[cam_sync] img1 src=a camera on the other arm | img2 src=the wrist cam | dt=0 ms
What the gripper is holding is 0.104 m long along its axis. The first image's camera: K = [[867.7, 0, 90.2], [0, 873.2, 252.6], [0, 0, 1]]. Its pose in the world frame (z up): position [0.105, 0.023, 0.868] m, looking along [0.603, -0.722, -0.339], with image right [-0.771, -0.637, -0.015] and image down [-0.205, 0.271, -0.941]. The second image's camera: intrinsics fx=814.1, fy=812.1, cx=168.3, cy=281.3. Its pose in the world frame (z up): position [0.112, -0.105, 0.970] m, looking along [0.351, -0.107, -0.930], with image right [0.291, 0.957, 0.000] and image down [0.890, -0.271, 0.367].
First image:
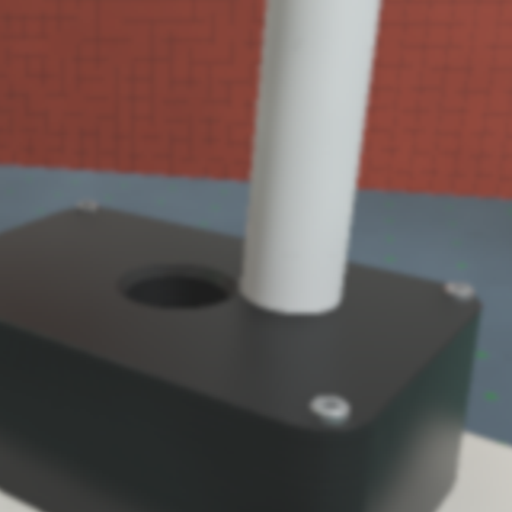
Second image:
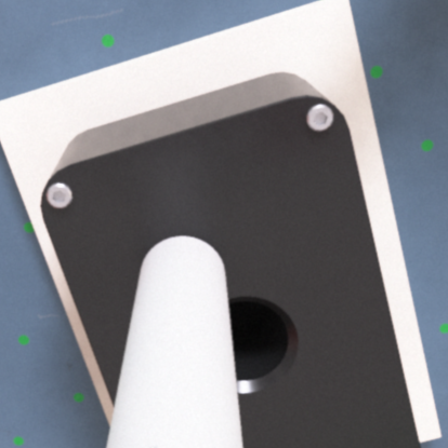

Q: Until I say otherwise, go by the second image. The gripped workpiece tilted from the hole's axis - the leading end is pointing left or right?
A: Right

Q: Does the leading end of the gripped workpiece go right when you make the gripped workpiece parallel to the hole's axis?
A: No

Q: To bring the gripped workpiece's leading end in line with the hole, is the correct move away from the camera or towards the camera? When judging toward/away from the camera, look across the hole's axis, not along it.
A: Away

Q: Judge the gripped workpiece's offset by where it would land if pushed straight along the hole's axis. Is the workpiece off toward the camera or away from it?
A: toward

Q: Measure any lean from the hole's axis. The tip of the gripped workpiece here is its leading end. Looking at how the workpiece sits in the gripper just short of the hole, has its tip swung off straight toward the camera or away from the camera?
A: Its tip has swung 1.7° away from the camera.

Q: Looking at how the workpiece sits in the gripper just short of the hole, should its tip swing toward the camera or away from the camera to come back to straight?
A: Its tip should swing 1.7° toward the camera.

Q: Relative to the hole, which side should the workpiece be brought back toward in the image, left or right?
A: Right

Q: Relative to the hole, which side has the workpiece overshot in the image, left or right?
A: Left
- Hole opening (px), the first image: [176, 284]
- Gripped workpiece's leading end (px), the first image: [290, 293]
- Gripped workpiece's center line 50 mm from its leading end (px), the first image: [319, 25]
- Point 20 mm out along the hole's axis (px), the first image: [178, 187]
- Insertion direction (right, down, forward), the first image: [0.02, 0.94, 0.34]
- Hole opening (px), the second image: [244, 345]
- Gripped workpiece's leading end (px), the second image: [182, 277]
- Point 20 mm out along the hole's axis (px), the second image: [253, 388]
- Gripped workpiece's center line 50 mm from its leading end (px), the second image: [178, 380]
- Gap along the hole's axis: 0.5 mm
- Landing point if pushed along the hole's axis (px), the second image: [182, 276]
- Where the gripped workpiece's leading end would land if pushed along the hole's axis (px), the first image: [289, 295]
